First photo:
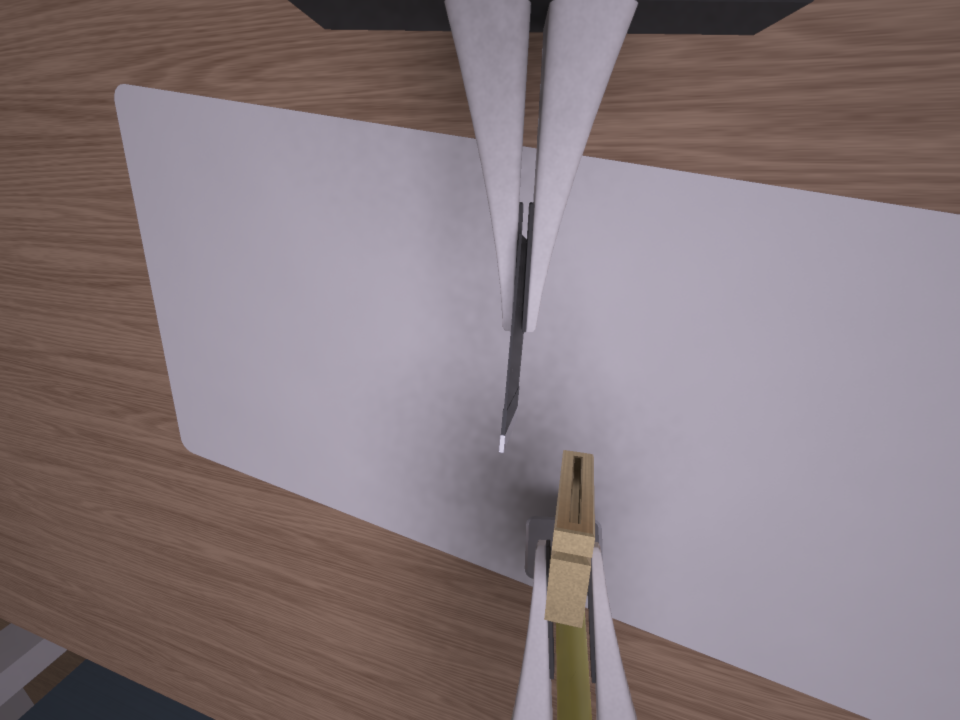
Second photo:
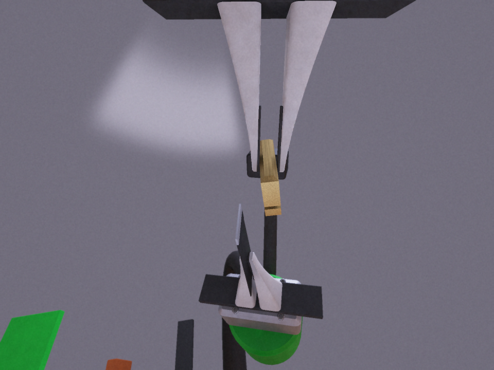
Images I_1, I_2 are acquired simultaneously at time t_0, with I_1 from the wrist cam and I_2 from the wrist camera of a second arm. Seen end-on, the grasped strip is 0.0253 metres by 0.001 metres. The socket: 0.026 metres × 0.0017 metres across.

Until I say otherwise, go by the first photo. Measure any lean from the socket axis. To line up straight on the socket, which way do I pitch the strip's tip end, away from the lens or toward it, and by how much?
Away from the lens, 7.6°
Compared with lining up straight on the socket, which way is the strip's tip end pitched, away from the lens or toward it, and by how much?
Toward the lens, 7.6°
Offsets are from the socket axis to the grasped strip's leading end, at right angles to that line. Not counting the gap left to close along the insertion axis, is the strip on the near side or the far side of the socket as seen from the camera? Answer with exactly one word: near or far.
far
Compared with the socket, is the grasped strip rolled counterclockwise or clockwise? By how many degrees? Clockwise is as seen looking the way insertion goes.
1.3° counterclockwise
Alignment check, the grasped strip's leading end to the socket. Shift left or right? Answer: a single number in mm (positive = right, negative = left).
16.9
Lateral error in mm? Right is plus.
-16.9 mm
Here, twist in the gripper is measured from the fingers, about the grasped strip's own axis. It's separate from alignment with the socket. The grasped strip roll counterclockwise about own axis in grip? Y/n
No
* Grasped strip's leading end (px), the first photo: [508, 434]
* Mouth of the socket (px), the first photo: [576, 485]
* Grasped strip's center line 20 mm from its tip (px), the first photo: [515, 357]
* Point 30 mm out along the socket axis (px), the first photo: [593, 354]
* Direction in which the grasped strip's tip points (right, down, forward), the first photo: [-0.08, 0.98, 0.18]
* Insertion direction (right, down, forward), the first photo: [-0.04, 0.95, 0.30]
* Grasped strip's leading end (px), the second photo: [238, 219]
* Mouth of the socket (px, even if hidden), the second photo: [271, 192]
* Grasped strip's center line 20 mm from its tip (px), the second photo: [244, 246]
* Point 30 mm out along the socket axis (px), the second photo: [275, 227]
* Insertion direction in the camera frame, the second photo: [-0.15, -0.73, -0.67]
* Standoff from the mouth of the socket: 2.7 mm
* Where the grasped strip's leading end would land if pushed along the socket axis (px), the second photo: [237, 216]
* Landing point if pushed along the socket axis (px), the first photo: [507, 444]
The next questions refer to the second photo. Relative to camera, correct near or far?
Far
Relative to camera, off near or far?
Near
